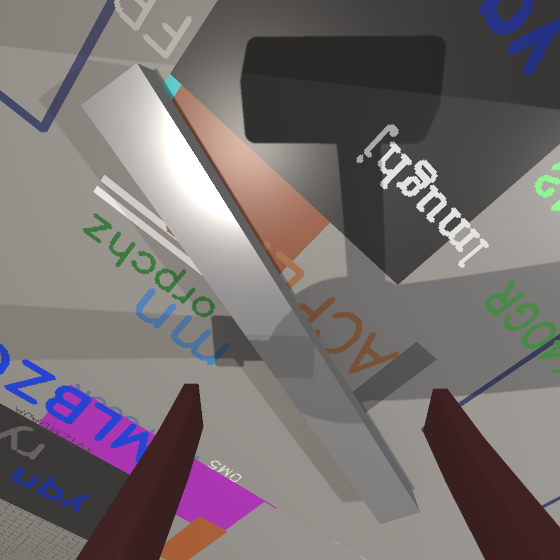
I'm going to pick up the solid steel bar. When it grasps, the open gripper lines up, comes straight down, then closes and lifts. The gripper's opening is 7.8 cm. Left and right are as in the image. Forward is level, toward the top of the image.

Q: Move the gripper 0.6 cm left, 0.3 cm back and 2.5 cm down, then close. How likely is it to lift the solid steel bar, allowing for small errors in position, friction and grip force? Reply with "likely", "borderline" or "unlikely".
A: unlikely
